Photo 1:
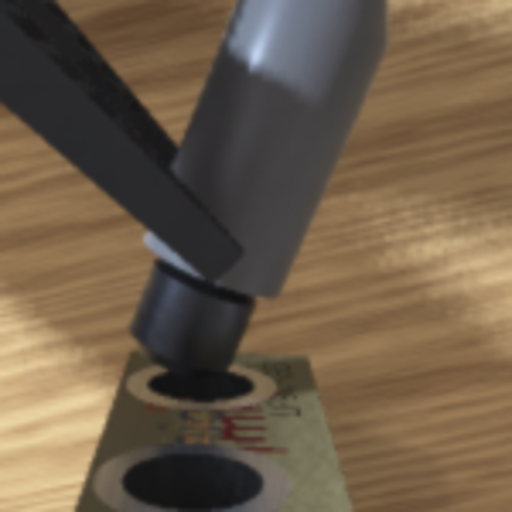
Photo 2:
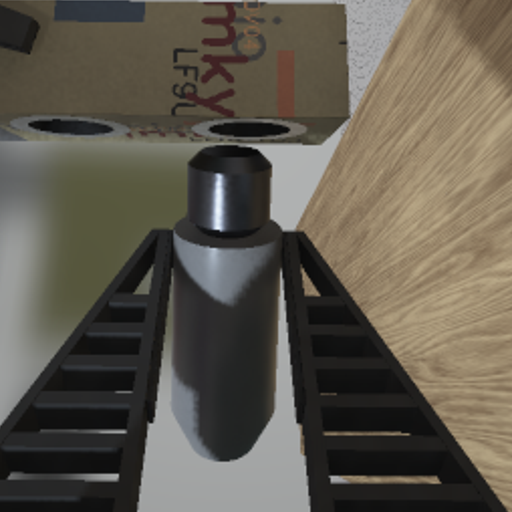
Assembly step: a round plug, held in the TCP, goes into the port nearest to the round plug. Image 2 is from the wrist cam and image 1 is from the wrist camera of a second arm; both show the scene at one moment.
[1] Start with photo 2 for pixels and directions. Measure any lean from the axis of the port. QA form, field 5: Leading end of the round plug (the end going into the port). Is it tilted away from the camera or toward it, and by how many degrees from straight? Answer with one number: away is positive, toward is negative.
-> -21°

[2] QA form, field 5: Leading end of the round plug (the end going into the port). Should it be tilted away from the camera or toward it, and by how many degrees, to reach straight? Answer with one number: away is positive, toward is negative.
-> 21°

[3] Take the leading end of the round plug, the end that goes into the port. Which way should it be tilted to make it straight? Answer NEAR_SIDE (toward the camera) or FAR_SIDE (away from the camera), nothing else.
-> FAR_SIDE

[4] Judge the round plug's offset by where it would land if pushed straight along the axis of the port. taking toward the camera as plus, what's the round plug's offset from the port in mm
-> +3.7 mm

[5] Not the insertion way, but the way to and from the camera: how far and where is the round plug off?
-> 3.7 mm too close to the camera

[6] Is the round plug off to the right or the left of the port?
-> It's off to the left.

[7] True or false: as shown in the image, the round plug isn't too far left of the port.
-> False

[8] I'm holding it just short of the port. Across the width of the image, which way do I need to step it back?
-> To the right.
